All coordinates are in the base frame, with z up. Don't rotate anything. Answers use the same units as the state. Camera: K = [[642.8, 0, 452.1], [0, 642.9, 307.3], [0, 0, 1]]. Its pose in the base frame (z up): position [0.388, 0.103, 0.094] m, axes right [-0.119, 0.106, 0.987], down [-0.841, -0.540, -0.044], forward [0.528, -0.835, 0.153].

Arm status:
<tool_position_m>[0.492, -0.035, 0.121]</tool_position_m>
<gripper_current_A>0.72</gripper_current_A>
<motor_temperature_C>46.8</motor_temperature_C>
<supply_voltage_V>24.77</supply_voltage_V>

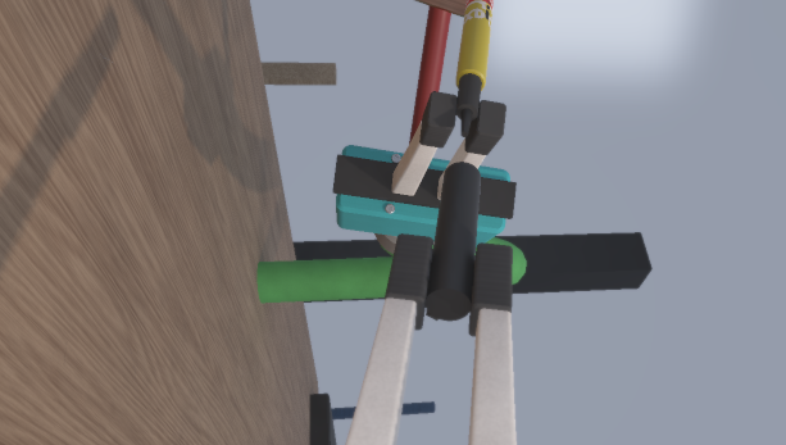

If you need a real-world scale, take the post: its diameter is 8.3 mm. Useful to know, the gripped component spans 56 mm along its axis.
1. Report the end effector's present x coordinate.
0.492
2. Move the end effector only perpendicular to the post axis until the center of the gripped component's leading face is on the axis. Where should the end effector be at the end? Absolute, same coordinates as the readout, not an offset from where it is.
[0.492, -0.037, 0.120]
